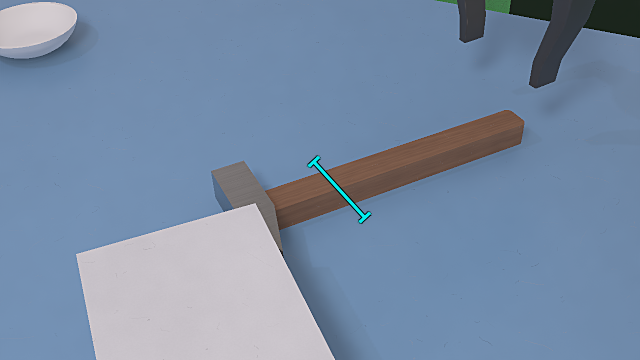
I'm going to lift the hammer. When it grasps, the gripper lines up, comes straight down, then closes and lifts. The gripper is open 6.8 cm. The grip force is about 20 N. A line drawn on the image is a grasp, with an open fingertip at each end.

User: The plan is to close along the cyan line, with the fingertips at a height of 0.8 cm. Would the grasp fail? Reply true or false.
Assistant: false
